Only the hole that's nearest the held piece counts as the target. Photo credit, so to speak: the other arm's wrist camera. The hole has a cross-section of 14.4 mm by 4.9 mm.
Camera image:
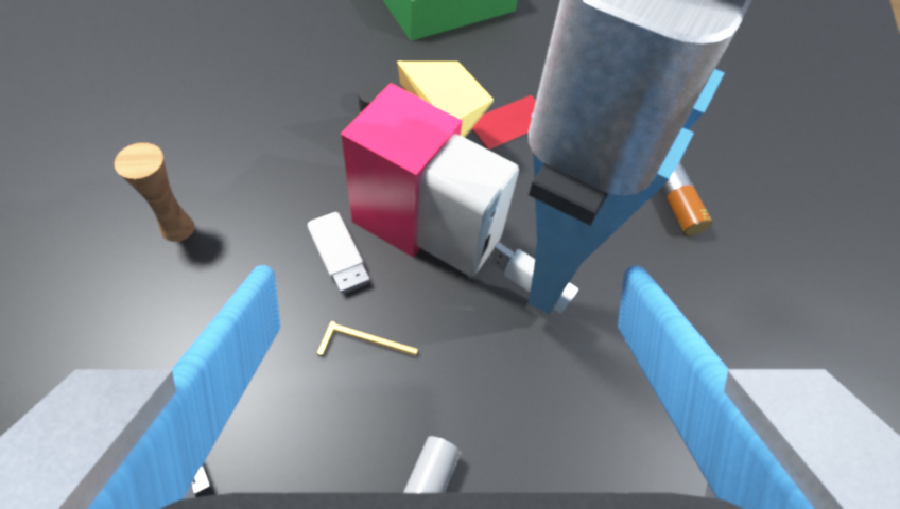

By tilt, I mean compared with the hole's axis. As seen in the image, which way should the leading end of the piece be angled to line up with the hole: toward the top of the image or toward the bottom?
bottom
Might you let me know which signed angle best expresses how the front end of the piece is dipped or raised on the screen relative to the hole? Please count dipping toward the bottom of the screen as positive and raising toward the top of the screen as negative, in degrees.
-5.0°
